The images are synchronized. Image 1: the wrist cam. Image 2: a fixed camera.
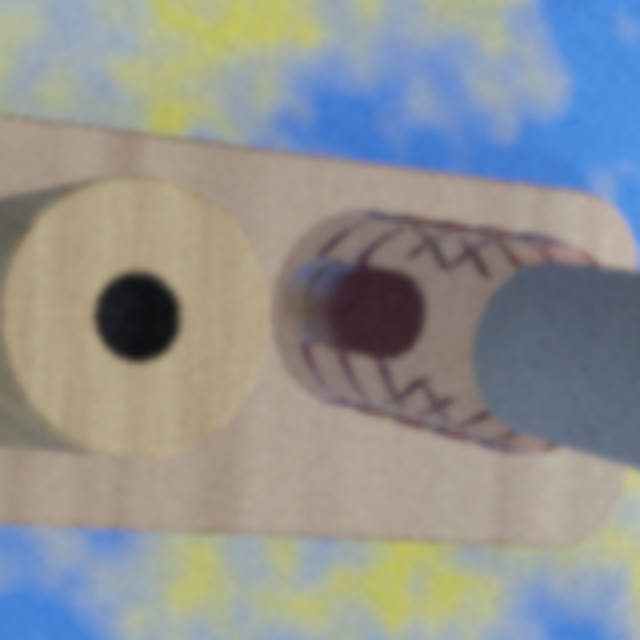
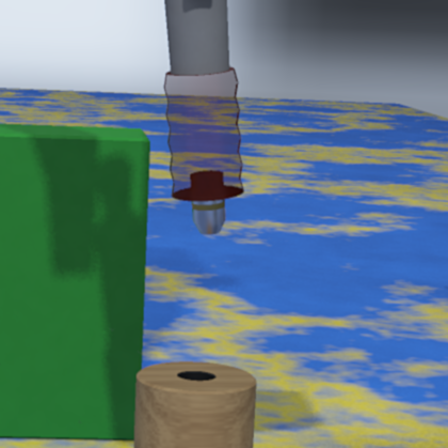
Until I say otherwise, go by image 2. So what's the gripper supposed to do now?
Swing the grasped item's tail end 6.1° to the right and 5.9° further from the camera, pivoting on its tip. Shift the grasped item 0.1 cm to the left and 0.2 cm further from the camera. Then guide it straight in.
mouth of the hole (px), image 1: [138, 317]
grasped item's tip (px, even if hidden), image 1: [307, 297]
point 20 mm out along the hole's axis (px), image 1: [257, 310]
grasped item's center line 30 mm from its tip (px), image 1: [610, 362]
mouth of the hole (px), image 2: [196, 375]
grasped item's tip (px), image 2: [210, 232]
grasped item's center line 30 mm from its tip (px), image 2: [197, 34]
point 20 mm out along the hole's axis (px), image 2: [202, 250]
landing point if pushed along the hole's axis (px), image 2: [203, 378]
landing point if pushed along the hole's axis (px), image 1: [163, 306]
